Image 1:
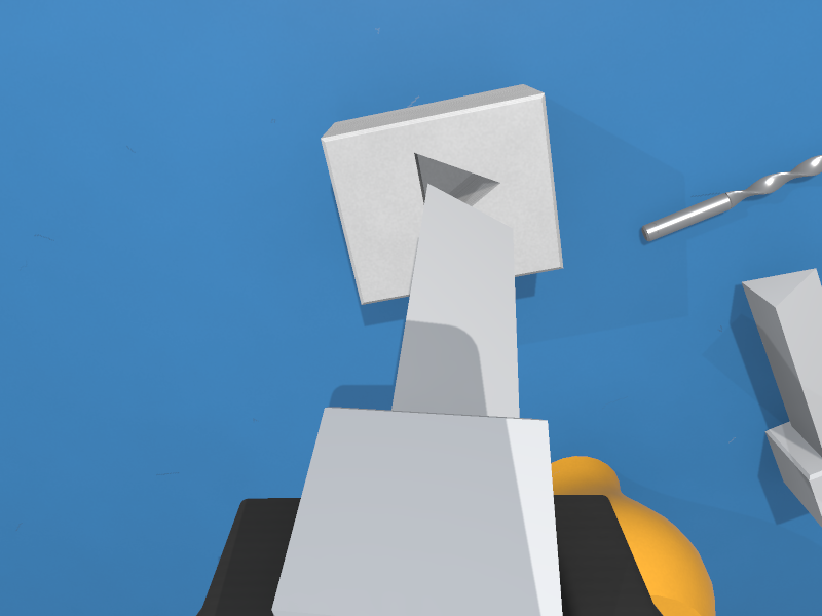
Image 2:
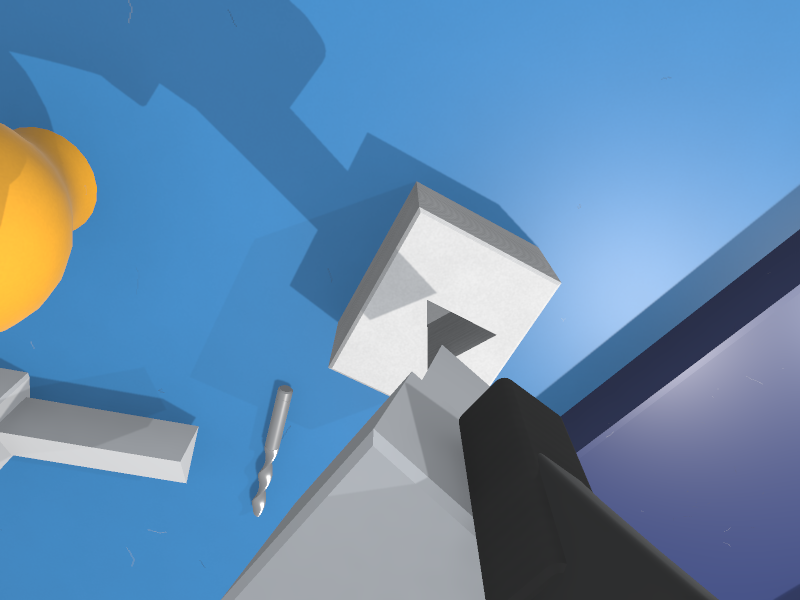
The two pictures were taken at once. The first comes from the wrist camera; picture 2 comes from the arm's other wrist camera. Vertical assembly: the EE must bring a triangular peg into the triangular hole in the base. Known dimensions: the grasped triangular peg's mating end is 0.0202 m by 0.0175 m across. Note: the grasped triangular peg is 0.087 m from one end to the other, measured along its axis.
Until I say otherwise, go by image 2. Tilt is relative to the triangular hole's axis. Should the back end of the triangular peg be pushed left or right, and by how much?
Right, 7°
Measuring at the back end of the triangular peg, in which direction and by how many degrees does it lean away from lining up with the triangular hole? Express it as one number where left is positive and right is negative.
+7°
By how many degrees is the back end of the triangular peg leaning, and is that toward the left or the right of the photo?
7°, toward the left.
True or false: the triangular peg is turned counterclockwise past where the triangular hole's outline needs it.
False
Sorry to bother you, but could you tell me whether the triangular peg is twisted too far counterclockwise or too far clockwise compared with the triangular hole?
Clockwise
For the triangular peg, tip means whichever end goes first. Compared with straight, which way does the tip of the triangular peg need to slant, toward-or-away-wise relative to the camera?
Toward the camera
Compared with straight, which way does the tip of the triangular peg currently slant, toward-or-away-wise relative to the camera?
Away from the camera
